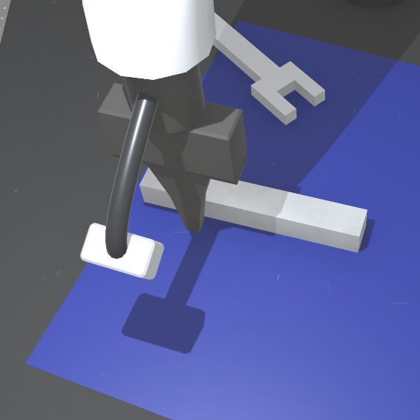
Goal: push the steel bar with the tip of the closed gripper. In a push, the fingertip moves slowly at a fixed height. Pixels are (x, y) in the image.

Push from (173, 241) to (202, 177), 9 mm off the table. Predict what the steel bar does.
It slides, and turns clockwise by about 20° (seen from above).
